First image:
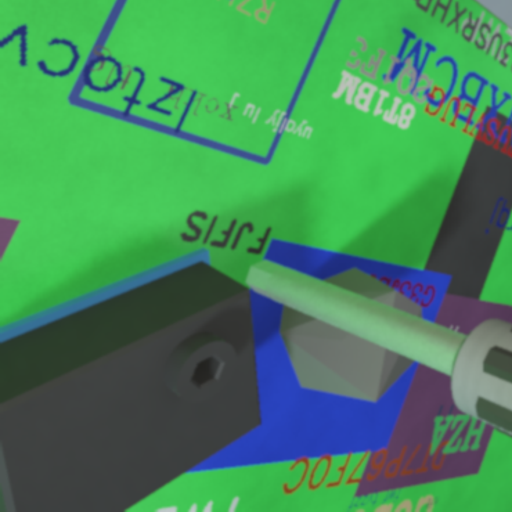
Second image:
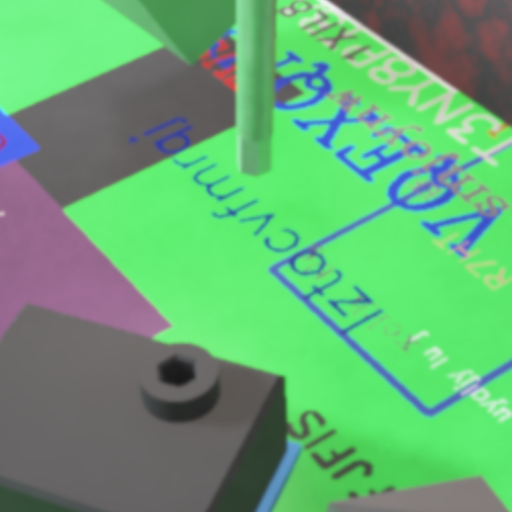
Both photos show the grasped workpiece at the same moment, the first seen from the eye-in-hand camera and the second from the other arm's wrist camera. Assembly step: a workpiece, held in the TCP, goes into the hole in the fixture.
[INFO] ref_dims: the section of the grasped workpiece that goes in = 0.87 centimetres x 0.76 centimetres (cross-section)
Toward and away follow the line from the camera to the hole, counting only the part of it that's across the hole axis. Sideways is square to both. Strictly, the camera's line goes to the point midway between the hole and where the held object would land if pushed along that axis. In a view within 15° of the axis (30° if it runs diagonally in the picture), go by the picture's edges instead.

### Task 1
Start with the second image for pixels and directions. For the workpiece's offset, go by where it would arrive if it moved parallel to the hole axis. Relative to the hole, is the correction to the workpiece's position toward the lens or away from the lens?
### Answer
Toward the lens
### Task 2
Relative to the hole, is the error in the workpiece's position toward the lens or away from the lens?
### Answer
Away from the lens
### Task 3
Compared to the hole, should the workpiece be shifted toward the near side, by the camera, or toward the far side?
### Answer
Toward the near side, 37 mm.
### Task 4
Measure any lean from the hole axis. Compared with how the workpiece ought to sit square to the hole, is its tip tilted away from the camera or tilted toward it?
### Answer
Toward it
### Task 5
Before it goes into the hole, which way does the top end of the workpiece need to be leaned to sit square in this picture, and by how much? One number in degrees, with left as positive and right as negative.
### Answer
3°
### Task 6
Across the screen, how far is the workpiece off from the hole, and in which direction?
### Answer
22 mm to the right
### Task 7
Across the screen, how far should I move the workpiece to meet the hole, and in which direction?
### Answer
22 mm to the left
